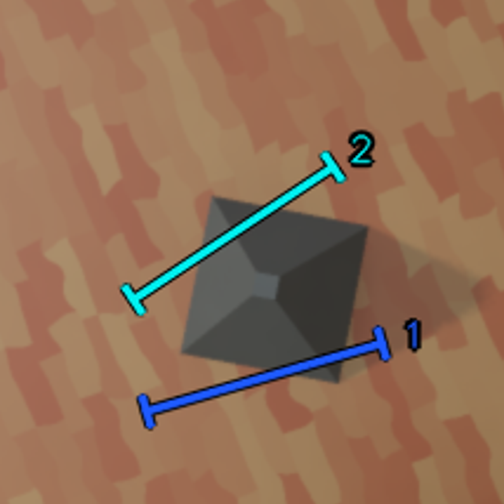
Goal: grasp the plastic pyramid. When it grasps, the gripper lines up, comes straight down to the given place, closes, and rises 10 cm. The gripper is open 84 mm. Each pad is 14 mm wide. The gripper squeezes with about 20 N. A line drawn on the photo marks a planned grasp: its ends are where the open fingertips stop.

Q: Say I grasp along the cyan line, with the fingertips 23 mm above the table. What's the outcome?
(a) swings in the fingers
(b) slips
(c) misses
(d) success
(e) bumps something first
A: b
